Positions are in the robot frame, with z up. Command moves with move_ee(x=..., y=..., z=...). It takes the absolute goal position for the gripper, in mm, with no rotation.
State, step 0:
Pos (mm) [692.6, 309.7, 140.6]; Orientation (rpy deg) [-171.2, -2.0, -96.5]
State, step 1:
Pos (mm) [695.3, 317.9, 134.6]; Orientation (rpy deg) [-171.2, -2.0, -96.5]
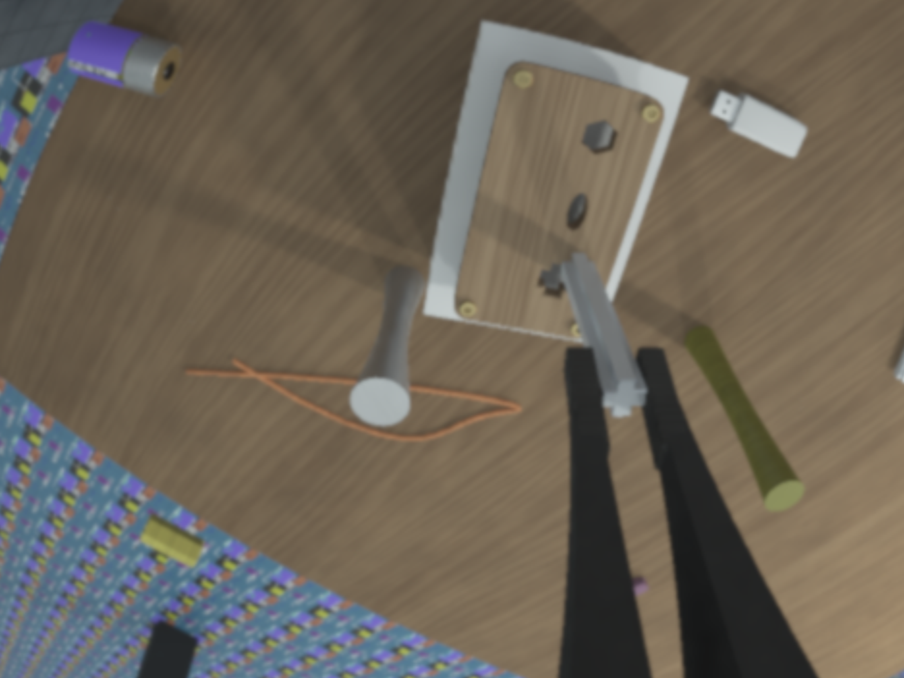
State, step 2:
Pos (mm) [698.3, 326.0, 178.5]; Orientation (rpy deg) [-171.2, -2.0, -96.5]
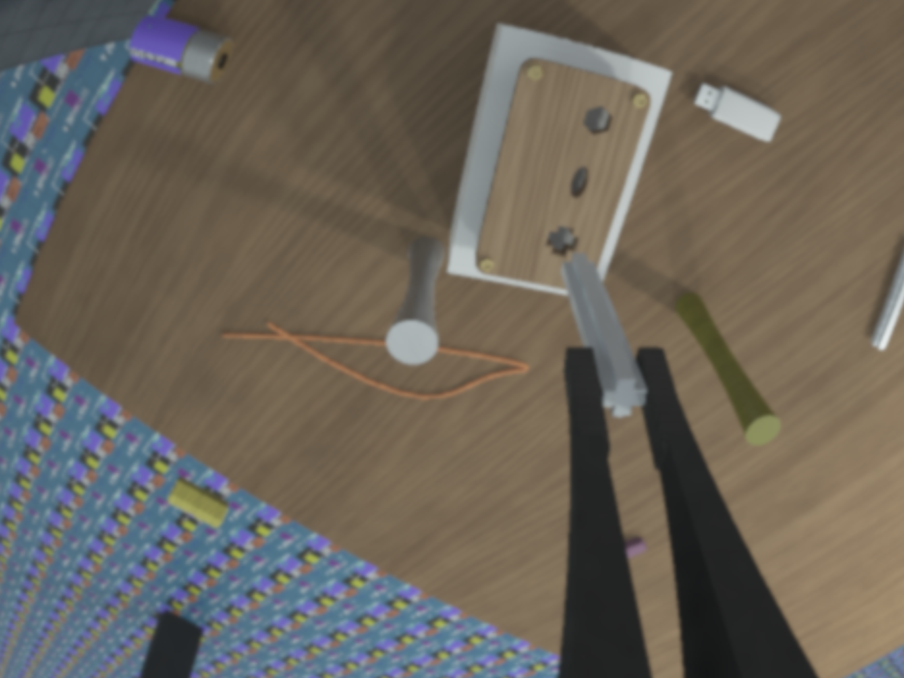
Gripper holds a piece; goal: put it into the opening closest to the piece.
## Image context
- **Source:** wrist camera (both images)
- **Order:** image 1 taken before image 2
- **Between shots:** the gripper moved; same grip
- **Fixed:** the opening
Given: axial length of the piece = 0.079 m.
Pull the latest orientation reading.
[-171.2, -2.0, -96.5]
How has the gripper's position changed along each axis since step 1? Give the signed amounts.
[3.0, 8.1, 43.9]
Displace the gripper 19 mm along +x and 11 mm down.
move_ee(x=717.3, y=326.0, z=167.5)
